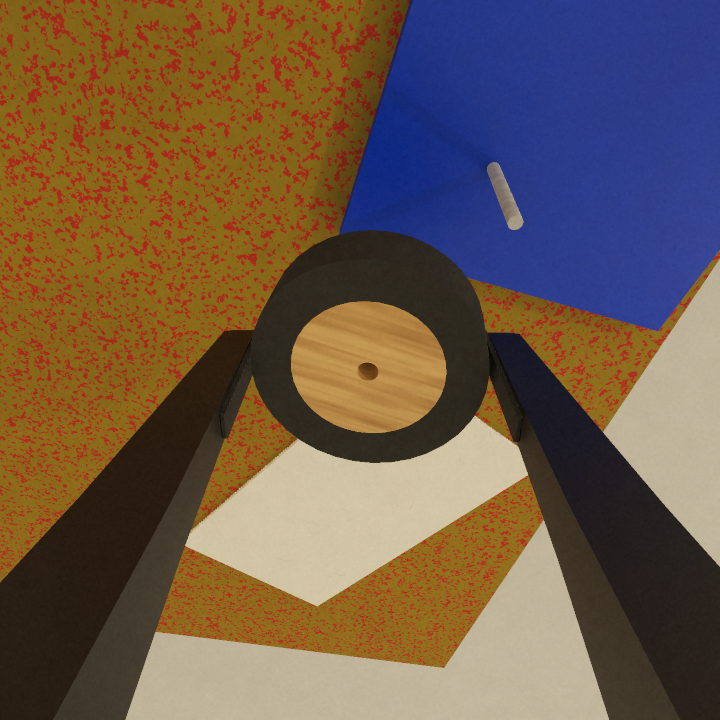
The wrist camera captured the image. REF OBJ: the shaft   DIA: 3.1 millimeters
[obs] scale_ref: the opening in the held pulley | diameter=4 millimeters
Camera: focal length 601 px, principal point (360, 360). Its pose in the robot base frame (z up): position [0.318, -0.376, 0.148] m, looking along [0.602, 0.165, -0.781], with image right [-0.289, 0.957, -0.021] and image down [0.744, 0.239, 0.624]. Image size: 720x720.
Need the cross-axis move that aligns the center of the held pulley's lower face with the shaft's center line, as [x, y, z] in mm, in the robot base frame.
[-26.3, 21.4, 0.0]
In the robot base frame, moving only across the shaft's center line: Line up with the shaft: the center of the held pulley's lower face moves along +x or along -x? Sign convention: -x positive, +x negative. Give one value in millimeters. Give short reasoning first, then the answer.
Move right ≈ 31.7 mm, along [-0.50, 0.87, 0.00]
Move to the far side ≈ -12.0 mm, along [0.87, 0.50, 0.00]
x: 31.7 × -0.5 + -12.0 × 0.87 = -26.3 mm
Answer: 26.3
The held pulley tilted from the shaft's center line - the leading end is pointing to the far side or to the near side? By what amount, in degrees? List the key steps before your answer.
Leading end at (374, 332)
10 mm back along its center line: (370, 357)
If it were straight, that would be at (374, 362)
The difference has a component of 5.5 px to the near side
At about 4.11 px/mm, that's 5.5 / 4.11 = 1.3 mm
Its rear end leans asin(1.3 / 10) = 7° that way, so its leading end points to the far side
Answer: 7 degrees to the far side
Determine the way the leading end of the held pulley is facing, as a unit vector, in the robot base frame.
[0.09, 0.12, -0.99]
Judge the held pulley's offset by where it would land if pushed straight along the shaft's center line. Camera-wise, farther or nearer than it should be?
Farther
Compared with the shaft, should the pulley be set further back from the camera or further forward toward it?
Further forward
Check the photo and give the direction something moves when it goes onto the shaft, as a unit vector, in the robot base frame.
[0.00, 0.00, -1.00]
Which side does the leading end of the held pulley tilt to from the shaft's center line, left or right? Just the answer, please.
Right
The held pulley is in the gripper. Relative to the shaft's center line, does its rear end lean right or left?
Left
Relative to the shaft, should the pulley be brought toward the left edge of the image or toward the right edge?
It should be brought toward the right edge.
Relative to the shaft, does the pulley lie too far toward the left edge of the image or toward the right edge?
It lies too far toward the left edge.
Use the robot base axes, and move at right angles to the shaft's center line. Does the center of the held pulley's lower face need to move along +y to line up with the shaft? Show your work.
Move right ≈ 31.7 mm, along [-0.50, 0.87, 0.00]
Move to the far side ≈ -12.0 mm, along [0.87, 0.50, 0.00]
y: 31.7 × 0.87 + -12.0 × 0.5 = 21.6 mm
Answer: Yes
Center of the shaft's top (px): (515, 222)
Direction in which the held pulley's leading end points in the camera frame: [0.11, -0.52, 0.85]
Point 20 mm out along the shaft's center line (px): (536, 273)
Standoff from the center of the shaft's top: 12.0 mm
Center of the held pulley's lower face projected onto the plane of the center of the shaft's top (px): (374, 300)
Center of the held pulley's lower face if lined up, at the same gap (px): (527, 251)
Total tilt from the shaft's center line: 8 degrees
